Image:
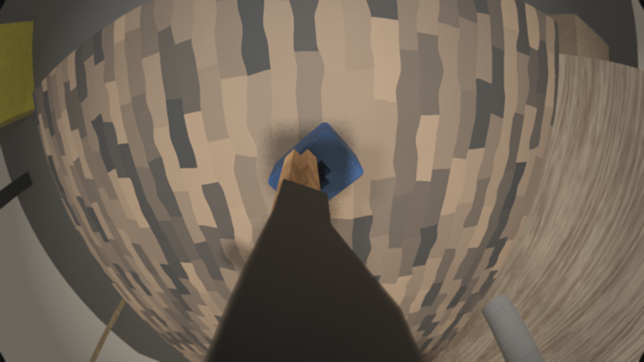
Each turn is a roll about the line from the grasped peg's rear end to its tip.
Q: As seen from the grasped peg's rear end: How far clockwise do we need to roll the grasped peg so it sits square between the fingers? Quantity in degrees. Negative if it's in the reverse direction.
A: -26.5

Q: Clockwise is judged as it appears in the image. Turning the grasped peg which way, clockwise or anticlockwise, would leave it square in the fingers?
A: anticlockwise

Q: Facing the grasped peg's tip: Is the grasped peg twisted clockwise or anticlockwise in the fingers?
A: anticlockwise
